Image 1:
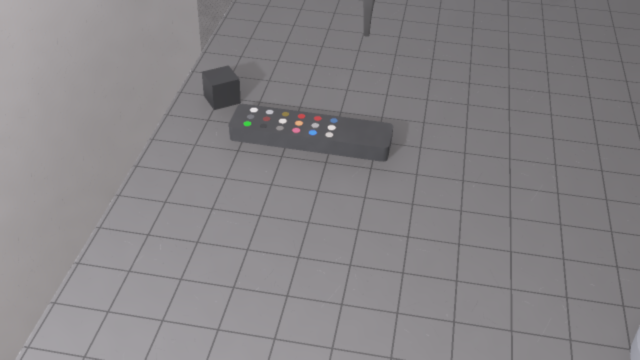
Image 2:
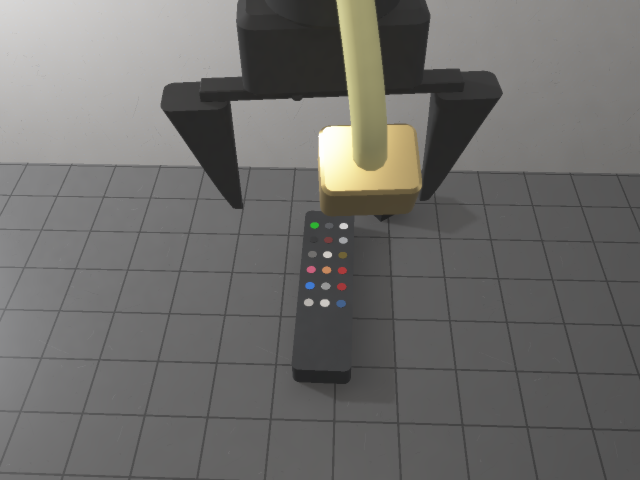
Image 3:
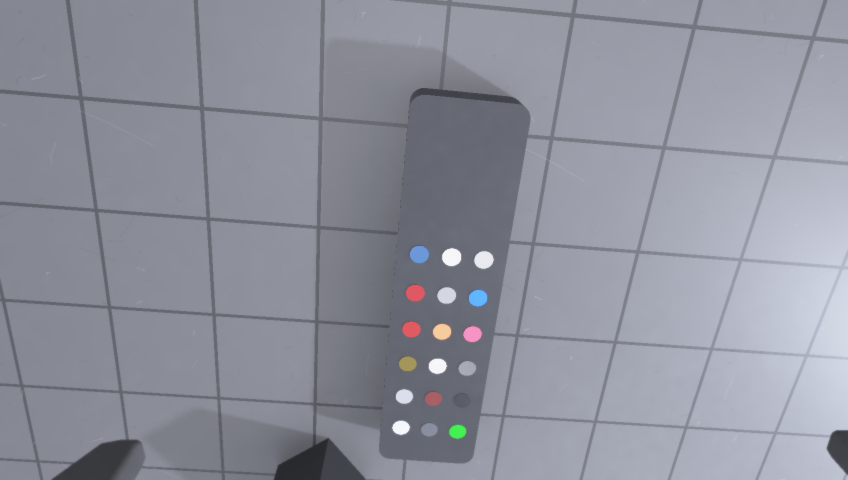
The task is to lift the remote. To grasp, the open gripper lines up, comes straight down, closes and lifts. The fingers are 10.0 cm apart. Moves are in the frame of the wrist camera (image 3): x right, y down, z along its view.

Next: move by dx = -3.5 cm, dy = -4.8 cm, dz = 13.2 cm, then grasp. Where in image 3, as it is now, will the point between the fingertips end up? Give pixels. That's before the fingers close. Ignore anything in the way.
[355, 192]

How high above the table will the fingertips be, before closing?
0.4 cm

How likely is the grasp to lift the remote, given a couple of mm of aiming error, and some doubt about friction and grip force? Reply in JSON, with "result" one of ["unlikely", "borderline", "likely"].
{"result": "unlikely"}
